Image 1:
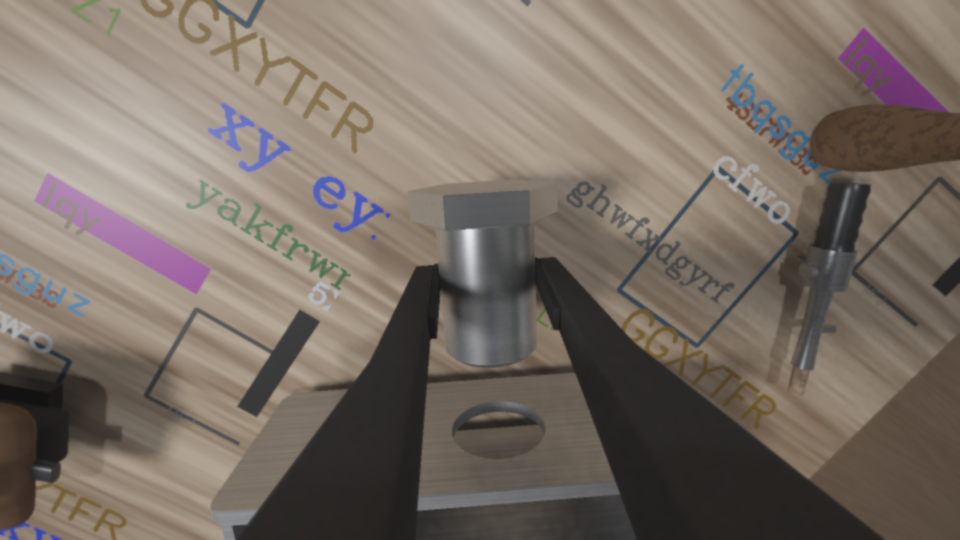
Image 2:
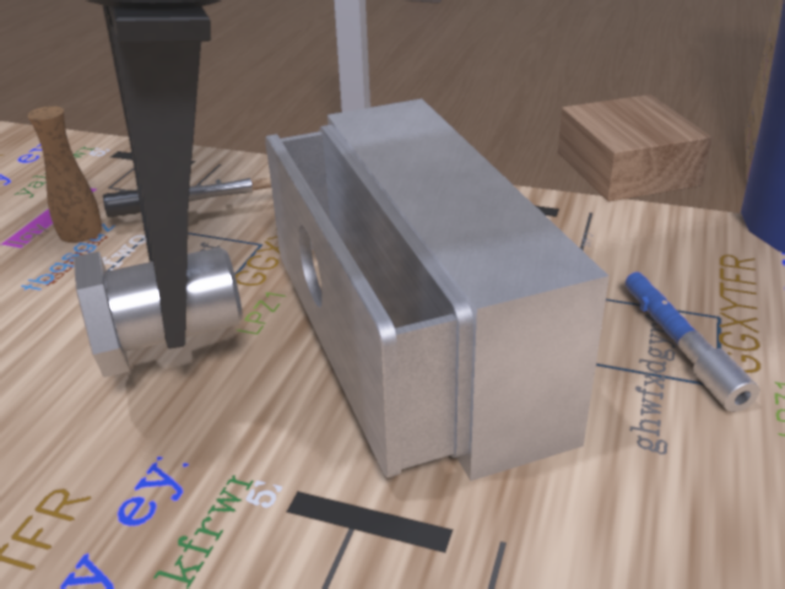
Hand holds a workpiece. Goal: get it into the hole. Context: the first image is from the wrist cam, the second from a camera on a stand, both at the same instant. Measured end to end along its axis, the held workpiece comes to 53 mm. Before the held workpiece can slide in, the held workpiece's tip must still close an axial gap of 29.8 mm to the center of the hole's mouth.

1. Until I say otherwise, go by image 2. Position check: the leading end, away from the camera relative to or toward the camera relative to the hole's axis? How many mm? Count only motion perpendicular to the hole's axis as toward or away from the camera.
toward, 1 mm
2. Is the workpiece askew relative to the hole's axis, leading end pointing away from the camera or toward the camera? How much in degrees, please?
toward, 0.2 deg
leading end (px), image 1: (491, 349)
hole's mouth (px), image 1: (498, 427)
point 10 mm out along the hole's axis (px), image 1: (497, 402)
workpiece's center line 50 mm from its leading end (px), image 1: (483, 196)
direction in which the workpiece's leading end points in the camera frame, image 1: [0.06, 0.96, 0.27]
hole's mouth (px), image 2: (310, 266)
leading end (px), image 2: (234, 284)
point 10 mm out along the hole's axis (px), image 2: (284, 271)
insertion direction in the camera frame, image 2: [0.94, -0.22, 0.26]
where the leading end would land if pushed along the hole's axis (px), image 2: (310, 267)
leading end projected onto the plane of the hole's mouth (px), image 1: (495, 427)
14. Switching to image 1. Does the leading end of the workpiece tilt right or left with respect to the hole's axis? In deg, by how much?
0.0 deg
